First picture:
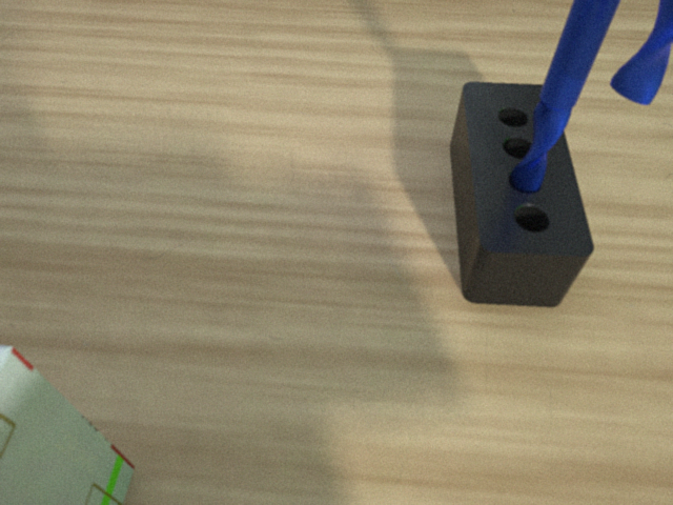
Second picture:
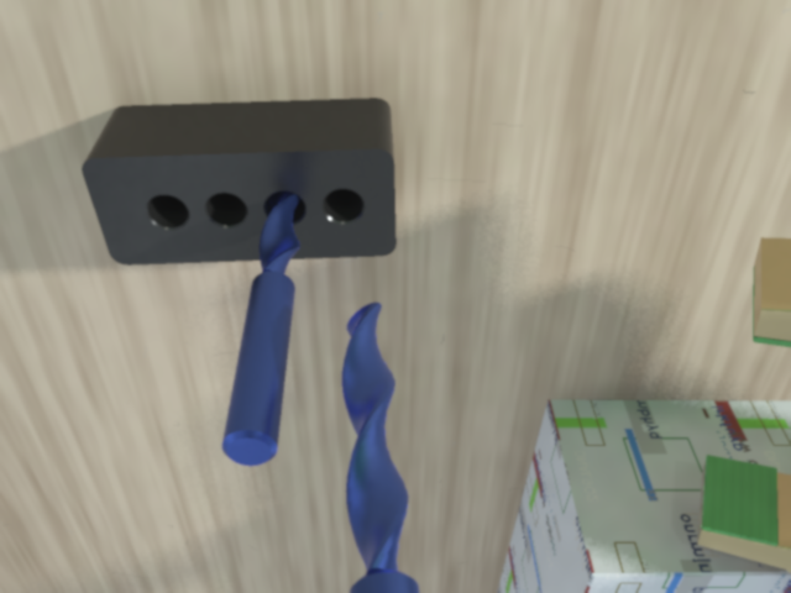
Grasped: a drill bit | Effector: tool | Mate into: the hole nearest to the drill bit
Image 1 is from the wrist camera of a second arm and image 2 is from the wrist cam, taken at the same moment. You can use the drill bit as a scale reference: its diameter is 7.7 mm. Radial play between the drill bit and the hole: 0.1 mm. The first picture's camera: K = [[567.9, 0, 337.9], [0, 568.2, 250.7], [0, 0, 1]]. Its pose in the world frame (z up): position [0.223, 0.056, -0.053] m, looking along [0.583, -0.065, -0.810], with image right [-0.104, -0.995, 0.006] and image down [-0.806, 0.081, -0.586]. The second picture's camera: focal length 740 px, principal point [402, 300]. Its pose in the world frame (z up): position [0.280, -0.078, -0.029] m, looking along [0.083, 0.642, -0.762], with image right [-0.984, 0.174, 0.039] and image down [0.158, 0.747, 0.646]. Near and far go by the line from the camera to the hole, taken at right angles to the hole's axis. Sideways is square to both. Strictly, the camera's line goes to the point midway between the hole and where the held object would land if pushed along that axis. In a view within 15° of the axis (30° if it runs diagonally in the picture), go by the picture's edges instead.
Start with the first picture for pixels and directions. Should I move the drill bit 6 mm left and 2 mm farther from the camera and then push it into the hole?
No. Swing the drill bit's rear end 2° farther from the camera, pivoting on its leading end. Then make that move, and guide it straight in.
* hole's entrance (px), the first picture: [532, 217]
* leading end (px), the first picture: [629, 93]
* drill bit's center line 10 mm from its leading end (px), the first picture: [657, 43]
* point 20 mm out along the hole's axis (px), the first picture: [559, 155]
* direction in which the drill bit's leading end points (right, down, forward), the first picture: [-0.01, 0.55, 0.84]
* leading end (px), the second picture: [363, 317]
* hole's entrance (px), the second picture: [343, 206]
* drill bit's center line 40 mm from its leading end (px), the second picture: [380, 546]
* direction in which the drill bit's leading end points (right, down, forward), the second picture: [-0.09, -0.64, 0.76]
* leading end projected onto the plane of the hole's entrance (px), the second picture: [363, 184]
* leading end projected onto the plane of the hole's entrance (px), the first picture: [556, 233]
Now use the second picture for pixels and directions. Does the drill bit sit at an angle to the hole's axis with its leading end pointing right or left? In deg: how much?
left, 3°
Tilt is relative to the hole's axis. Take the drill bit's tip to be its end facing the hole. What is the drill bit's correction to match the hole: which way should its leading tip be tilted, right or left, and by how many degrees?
Right, 3 degrees
